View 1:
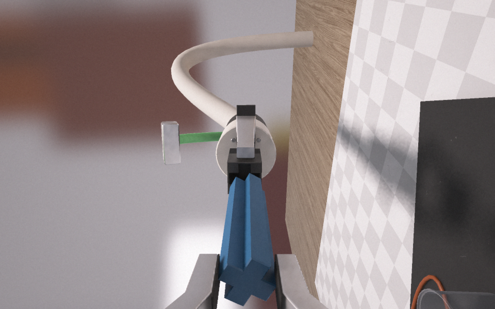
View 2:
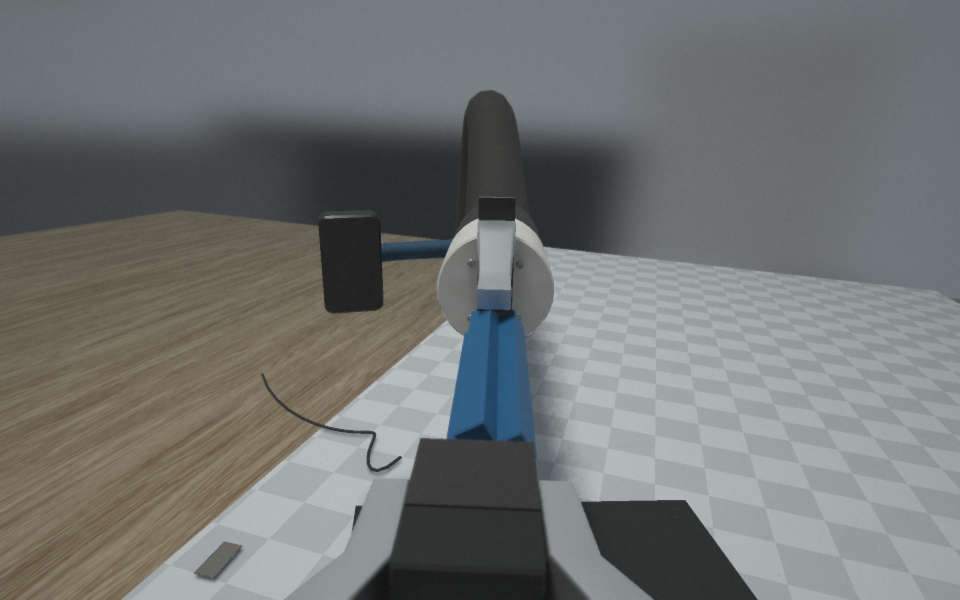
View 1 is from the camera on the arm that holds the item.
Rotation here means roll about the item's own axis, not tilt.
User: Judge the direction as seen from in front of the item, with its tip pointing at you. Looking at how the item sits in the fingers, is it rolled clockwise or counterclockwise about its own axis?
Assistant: counterclockwise
